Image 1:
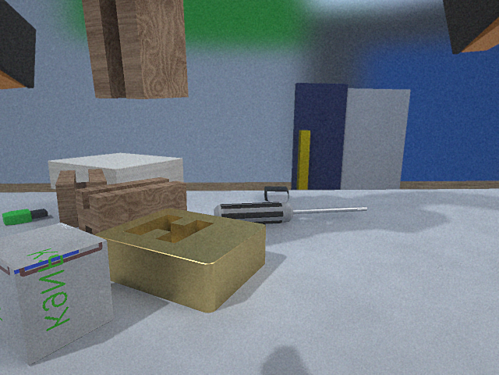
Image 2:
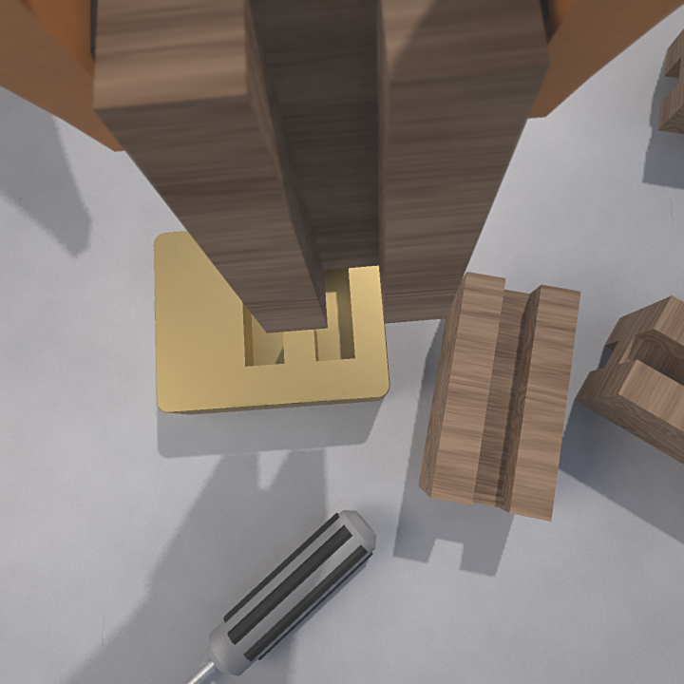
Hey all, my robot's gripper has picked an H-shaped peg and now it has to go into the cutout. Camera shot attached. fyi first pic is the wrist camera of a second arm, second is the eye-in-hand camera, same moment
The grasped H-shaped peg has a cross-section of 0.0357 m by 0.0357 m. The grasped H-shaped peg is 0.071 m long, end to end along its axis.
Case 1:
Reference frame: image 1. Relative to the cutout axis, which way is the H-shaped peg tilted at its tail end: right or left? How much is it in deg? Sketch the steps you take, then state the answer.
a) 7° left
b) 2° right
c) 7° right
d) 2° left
Tip at (143, 97)
30 mm back along its center line: (138, 40)
If it were straight, that would be at (140, 41)
The difference has a component of 2.2 px left
At about 1.93 px/mm, that's 2.2 / 1.93 = 1.1 mm
Its tail end leans asin(1.1 / 30) = 2° that way, so its tip points right
So: d

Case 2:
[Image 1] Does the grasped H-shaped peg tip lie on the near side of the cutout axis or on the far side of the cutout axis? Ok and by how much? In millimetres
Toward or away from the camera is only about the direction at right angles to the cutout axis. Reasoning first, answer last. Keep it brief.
Image 1: tip at (143, 97), cutout at (170, 227)
Image 2: tip at (349, 242), cutout at (297, 308)
Let g be the gap along the axis, d the offset away from image 1's camera, and s the offset to the right in image 1
s ≈ -11.3 mm
In image 1 it looks 74.2 mm out along the axis: 0.95 g + 0.32 d + 0.01 s = 74.2
In image 2 it looks 7.2 mm out along the axis: 0.24 g - 0.91 d - 0.33 s = 7.2
Solving: g = 73.0 mm, d = 15.4 mm
So: Far side, 15.4 mm

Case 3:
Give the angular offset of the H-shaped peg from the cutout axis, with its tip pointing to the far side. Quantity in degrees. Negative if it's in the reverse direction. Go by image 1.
5

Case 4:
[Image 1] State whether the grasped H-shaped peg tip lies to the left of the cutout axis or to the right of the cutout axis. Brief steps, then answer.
Tip at (143, 97), cutout at (170, 227)
Gap along the axis ≈ 73.4 mm
Pushed straight in, it lands at (150, 220)
Its miss has a component of 19.6 px left
Scale that way ≈ 1.73 px/mm
Offset = 19.6 / 1.73 = 11.3 mm
So: Left
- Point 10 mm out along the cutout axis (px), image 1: (170, 210)
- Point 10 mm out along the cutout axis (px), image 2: (293, 301)
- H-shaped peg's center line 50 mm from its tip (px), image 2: (327, 74)
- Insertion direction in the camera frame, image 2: [0.03, 0.15, 0.99]
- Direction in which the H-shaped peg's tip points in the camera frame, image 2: [0.06, 0.24, 0.97]
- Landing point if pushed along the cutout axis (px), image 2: (353, 314)
